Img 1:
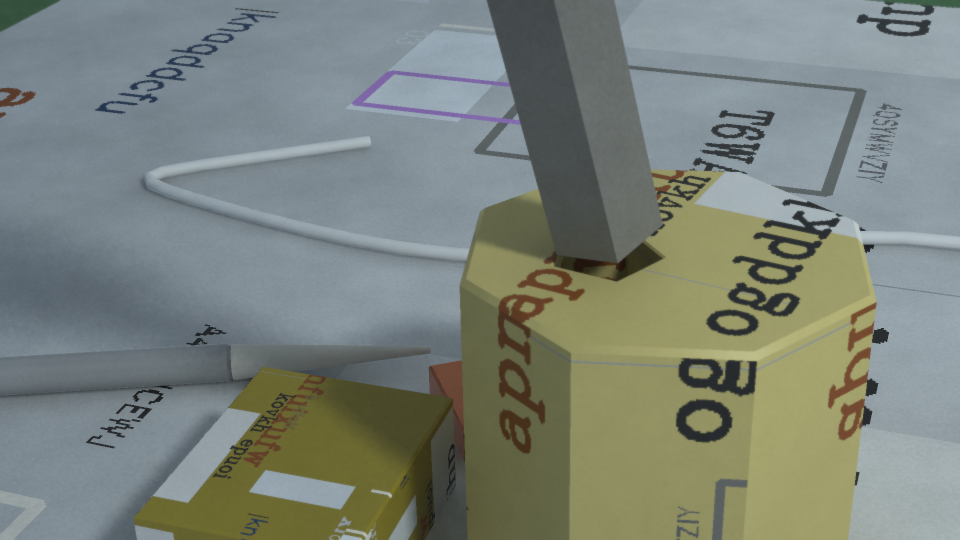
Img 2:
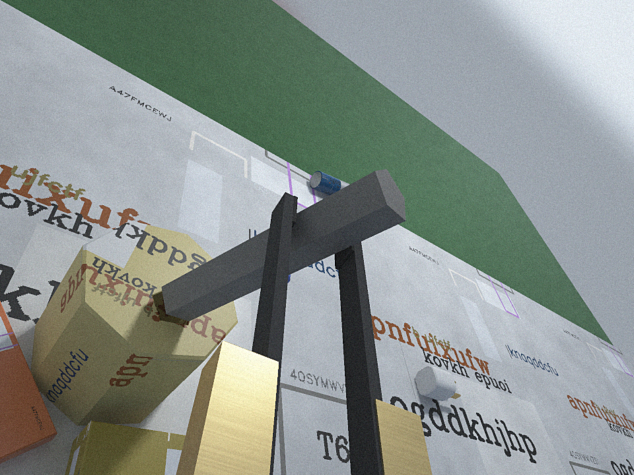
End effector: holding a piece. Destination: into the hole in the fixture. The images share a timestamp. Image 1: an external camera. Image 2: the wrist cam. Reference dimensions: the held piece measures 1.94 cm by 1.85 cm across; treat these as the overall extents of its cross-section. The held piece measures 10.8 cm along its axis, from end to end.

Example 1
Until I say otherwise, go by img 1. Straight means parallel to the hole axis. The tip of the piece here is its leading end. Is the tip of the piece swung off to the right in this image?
Yes.

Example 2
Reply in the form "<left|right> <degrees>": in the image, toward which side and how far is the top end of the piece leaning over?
left 12

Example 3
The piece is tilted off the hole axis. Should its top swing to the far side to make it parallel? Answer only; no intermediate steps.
Yes

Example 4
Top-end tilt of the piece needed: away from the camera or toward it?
The top end needs tilting 11° away from the camera.
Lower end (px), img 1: [605, 229]
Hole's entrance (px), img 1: [605, 252]
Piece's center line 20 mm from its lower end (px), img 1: [583, 138]
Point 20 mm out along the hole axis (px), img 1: [607, 150]
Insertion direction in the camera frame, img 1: [0.02, 0.88, 0.47]
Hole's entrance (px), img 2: [174, 305]
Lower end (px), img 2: [179, 300]
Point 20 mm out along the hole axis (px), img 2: [195, 280]
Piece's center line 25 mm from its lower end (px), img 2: [218, 280]
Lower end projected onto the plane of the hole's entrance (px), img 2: [174, 305]
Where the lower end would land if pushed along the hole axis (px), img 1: [605, 253]

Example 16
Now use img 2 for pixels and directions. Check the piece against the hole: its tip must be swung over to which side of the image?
Right

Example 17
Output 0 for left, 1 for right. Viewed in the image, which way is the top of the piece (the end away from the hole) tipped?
1
